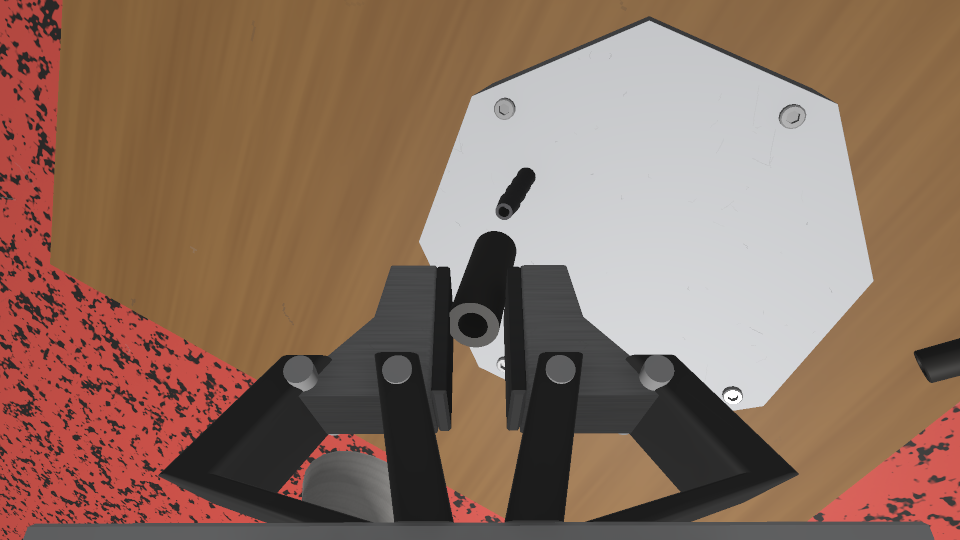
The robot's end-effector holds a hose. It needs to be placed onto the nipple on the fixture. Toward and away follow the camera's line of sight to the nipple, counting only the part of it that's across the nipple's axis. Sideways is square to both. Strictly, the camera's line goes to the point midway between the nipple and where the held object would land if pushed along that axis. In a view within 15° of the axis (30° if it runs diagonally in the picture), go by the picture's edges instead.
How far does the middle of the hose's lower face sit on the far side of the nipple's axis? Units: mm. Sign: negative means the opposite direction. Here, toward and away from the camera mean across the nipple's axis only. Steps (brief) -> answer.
Leading end at (495, 249), nipple at (503, 211)
Gap along the axis ≈ 2.0 mm
Pushed straight on, it lands at (497, 246)
Its miss has a component of 32.6 px to the far side
Scale that way ≈ 4.13 px/mm
Offset = 32.6 / 4.13 = 7.9 mm
=> +7.9
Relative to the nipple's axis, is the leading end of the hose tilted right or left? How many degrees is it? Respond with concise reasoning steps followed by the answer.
Leading end at (495, 249)
30 mm back along its center line: (472, 325)
If it were straight, that would be at (456, 317)
The difference has a component of 18.2 px right
At about 5.72 px/mm, that's 18.2 / 5.72 = 3.2 mm
Its tail end leans asin(3.2 / 30) = 6° that way, so its leading end points left
=> 6° left
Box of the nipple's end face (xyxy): [495, 203, 512, 220]
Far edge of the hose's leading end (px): (485, 265)
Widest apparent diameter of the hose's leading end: 42 px
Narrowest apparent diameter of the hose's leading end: 37 px
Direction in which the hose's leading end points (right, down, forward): [0.16, -0.47, 0.87]
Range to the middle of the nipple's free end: 12.5 cm
